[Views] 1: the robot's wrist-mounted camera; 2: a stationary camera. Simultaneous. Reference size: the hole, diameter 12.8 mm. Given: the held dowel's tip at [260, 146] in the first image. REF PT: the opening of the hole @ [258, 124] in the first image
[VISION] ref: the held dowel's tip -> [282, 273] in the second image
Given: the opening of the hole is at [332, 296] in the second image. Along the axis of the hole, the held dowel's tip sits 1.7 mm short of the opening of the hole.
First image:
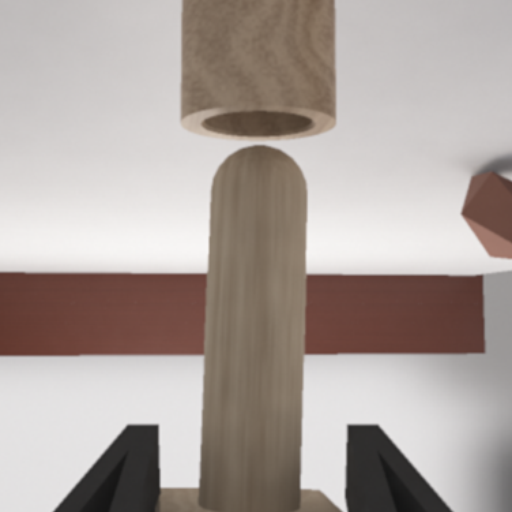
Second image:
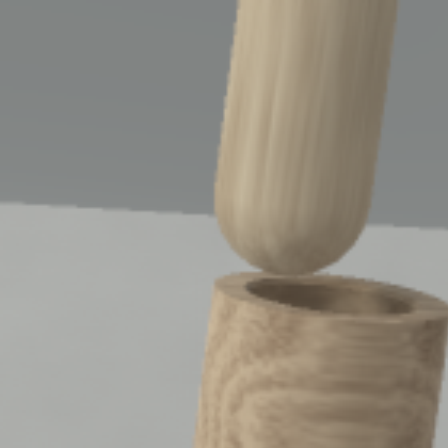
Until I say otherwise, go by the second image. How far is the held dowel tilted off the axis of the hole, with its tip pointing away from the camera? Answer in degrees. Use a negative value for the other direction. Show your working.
If it were straight, the held dowel would be seen about 80° from end-on
It's seen about 82° from end-on
Its tail end leans 82 - 80 = 2° further from the camera, so its tip points nearer to the camera
Answer: -2
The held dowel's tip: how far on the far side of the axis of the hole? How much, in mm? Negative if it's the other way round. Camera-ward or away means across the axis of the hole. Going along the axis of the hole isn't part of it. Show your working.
The second image: tip at [282, 273], hole at [332, 296]
The first image: tip at [260, 146], hole at [258, 124]
Let g be the gap along the axis, d the offset away from the second image's camera, and s the offset to the right in the second image
s ≈ -4.1 mm
In the second image it looks 1.3 mm out along the axis: 0.98 g + 0.18 d = 1.3
In the first image it looks 0.3 mm across the axis (right is positive): -0.91 d + 0.41 s = 0.3
Solving: g = 1.7 mm, d = -2.2 mm
Answer: -2.2
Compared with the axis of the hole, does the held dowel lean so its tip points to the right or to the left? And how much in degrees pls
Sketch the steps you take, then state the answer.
Tip at [282, 273]
10 mm back along its center line: [299, 143]
If it were straight, that would be at [299, 144]
The difference has a component of 0.4 px to the right
At about 13.21 px/mm, that's 0.4 / 13.21 = 0.0 mm
Its tail end leans asin(0.0 / 10) = 0° that way
Answer: 0°
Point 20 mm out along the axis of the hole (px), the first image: [258, 294]
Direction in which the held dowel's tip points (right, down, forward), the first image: [0.03, -0.99, 0.13]
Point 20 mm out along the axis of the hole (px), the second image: [367, 37]
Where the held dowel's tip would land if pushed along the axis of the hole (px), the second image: [279, 295]
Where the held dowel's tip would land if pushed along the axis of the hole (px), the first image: [260, 133]
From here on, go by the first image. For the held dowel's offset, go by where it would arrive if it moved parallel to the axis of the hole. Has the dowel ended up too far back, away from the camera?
Yes
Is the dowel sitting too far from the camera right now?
Yes
